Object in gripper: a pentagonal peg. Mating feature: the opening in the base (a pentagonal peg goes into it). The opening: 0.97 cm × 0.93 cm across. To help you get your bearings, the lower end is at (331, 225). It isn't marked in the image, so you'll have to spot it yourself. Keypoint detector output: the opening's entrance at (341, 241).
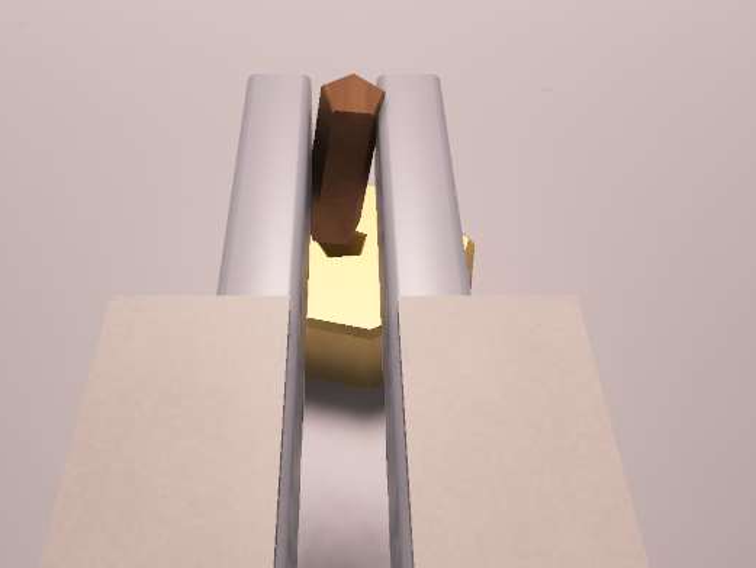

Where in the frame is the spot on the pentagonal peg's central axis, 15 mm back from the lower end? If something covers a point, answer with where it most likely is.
(342, 162)
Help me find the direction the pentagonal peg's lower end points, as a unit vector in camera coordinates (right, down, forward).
[-0.12, 0.71, 0.70]
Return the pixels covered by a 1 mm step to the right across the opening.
5.0
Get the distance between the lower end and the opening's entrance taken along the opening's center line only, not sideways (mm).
26
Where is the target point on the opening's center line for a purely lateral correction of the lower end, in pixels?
(341, 132)
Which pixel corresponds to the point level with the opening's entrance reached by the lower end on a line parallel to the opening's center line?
(333, 341)
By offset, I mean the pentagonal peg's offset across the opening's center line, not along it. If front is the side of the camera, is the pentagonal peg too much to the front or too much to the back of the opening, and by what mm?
Too much to the front, 28 mm.
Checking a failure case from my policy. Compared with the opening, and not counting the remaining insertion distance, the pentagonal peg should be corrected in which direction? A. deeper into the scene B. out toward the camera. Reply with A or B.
A
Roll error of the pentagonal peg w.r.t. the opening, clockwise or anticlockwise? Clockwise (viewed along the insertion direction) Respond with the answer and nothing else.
clockwise
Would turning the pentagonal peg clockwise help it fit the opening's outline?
No.
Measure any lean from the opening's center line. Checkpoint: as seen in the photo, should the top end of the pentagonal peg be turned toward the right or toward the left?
left
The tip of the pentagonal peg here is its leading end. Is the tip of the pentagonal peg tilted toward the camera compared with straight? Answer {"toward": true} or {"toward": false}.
{"toward": false}
